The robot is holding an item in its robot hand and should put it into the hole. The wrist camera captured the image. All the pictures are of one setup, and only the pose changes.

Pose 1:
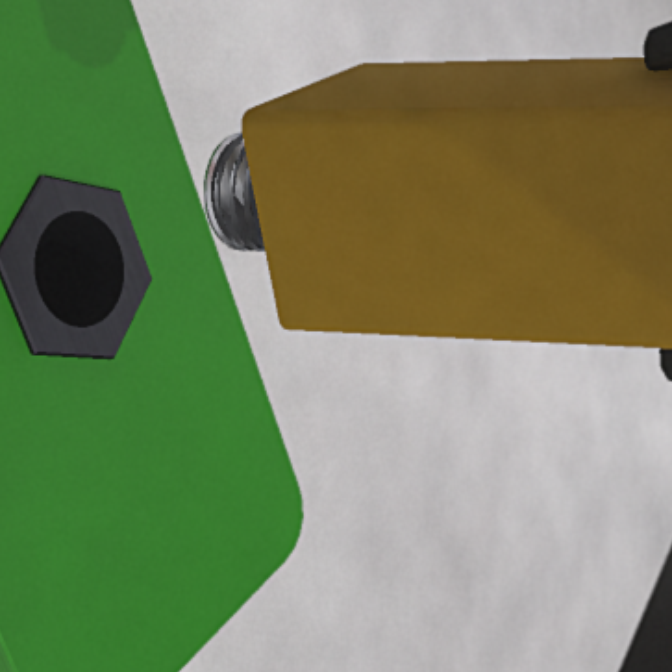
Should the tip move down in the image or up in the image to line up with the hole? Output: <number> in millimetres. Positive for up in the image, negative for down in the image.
-8
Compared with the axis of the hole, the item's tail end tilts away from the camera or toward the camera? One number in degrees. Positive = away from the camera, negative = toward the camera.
1
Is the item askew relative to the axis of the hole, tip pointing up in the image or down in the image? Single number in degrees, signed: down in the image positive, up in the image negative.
-6
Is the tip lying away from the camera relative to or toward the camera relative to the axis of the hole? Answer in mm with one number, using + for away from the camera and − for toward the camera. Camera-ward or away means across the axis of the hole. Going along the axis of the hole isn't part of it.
2
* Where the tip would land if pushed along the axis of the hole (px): (85, 212)
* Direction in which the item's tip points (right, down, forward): [-0.79, -0.05, 0.61]

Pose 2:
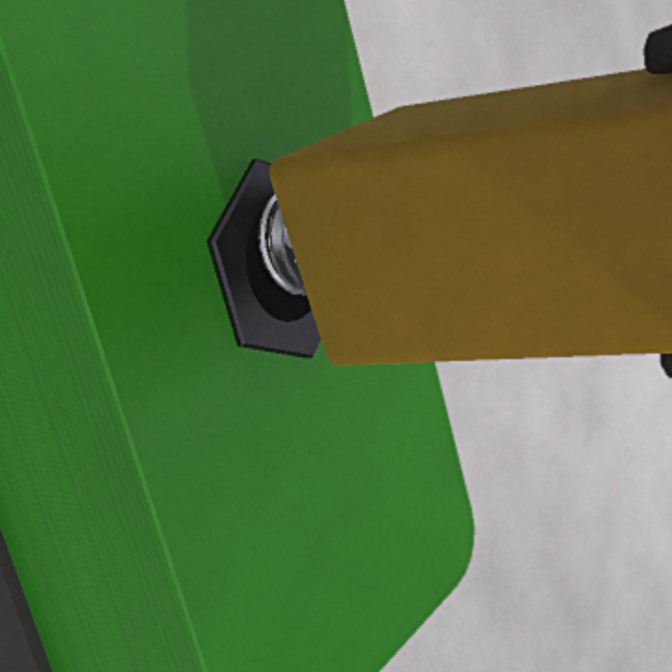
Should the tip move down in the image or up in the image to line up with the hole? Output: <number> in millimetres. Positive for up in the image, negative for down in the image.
-3
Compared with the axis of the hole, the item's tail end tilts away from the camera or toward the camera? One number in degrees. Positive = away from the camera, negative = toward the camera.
-9
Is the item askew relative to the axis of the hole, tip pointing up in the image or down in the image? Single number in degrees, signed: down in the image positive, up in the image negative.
1
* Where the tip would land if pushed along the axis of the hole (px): (286, 239)
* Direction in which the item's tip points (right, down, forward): [-0.65, 0.04, 0.76]

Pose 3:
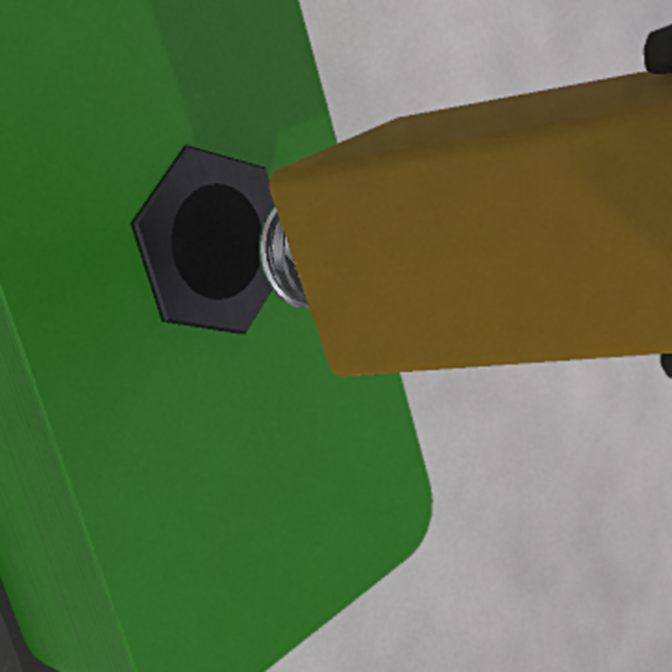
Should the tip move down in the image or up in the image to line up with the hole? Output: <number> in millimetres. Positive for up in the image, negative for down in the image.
2
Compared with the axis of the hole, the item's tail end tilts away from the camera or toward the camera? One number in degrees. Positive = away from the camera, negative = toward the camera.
0
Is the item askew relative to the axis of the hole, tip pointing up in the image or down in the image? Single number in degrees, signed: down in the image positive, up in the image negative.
4
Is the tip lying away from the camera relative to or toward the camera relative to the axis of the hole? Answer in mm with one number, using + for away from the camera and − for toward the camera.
1
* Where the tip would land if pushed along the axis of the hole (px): (226, 253)
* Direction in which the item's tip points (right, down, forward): [-0.65, 0.07, 0.76]

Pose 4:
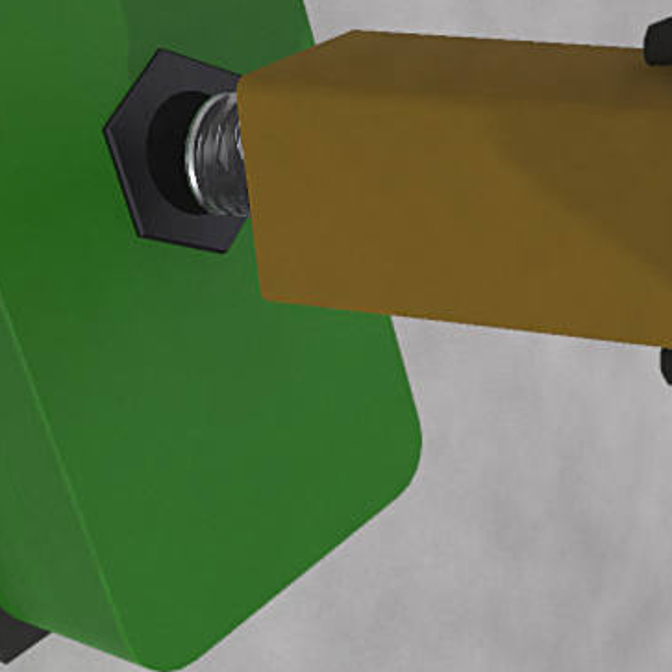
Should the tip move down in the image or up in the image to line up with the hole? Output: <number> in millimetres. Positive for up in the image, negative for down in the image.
0
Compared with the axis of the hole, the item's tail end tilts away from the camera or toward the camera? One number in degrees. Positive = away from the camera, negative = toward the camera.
11
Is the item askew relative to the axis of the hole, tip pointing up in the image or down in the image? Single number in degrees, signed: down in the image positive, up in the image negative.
-10
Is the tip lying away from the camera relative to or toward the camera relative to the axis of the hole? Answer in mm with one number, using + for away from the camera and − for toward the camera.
-5
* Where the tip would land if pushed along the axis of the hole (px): (168, 159)
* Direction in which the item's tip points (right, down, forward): [-0.83, -0.13, 0.55]

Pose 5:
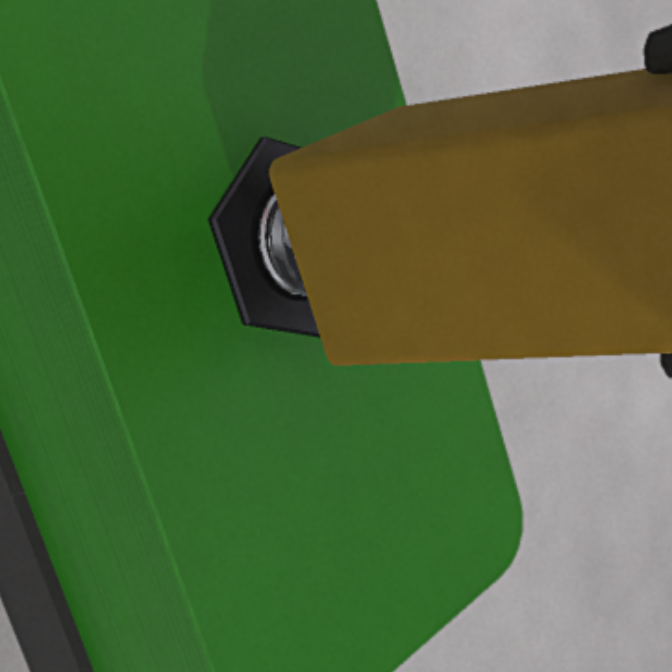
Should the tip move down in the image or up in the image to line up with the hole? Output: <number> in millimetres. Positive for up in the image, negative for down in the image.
0
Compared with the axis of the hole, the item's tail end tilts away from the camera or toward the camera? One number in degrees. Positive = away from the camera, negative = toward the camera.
0
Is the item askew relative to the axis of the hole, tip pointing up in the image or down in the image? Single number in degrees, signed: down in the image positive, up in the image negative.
0
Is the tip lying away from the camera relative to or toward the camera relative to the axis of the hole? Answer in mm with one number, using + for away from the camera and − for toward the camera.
0
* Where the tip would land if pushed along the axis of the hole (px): (299, 238)
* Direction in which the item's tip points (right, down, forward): [-0.65, 0.04, 0.76]

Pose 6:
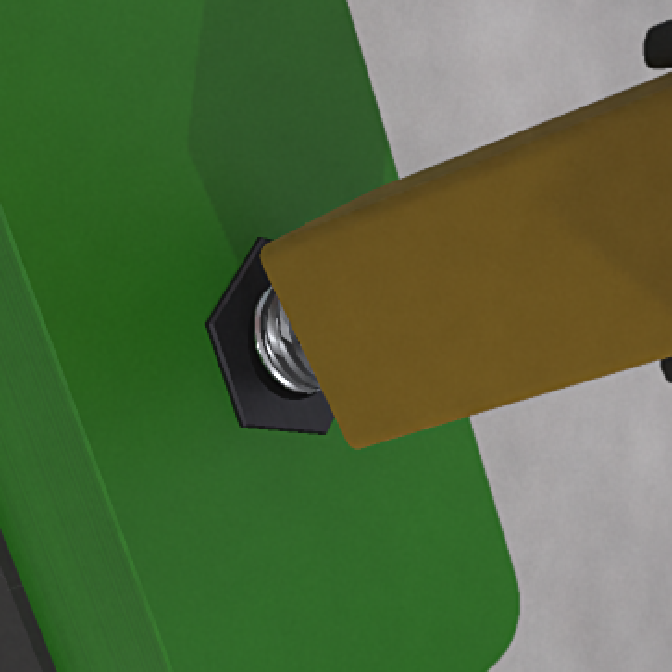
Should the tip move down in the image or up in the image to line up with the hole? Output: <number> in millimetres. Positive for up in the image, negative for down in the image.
0
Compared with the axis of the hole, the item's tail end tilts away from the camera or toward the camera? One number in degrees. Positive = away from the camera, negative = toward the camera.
2
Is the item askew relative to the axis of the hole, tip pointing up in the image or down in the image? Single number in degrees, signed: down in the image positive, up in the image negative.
13
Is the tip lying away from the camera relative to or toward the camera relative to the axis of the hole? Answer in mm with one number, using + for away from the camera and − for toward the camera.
-3
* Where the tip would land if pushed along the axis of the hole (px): (281, 337)
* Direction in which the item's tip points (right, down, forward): [-0.66, 0.27, 0.70]

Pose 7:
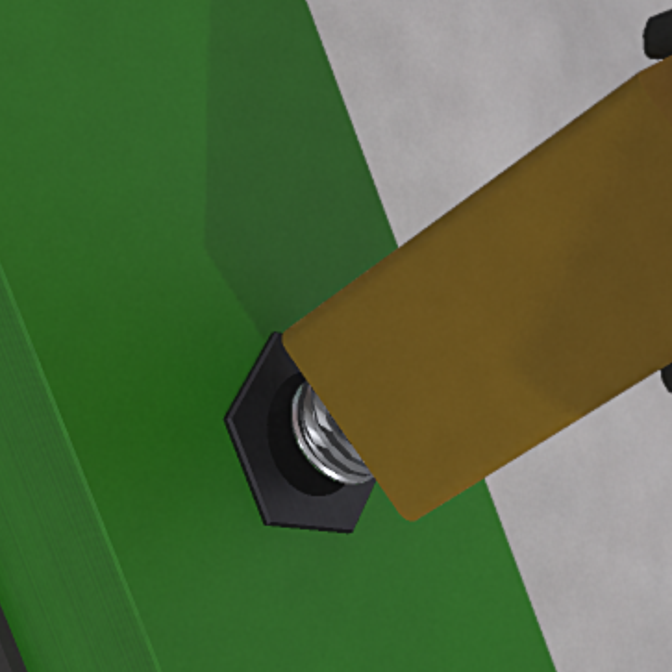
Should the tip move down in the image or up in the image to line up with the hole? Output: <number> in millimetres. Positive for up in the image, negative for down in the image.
0
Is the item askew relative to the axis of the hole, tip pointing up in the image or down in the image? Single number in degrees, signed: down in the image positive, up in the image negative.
18
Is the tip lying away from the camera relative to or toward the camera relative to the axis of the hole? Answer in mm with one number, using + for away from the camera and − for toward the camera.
0
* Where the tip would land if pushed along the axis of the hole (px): (315, 433)
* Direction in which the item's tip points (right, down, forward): [-0.57, 0.49, 0.66]

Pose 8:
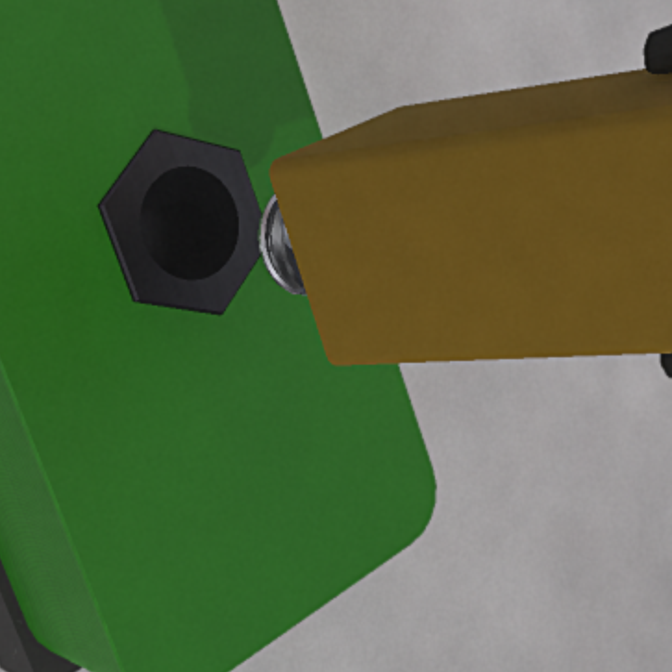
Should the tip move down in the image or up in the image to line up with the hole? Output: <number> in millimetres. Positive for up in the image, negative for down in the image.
4
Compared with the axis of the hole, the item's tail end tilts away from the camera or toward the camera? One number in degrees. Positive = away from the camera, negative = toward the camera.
5
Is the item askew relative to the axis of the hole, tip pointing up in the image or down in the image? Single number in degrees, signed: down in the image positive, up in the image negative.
-1
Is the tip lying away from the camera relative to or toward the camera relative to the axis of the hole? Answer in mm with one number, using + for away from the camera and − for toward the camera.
5
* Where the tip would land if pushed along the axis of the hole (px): (221, 248)
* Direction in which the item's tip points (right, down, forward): [-0.65, 0.04, 0.76]
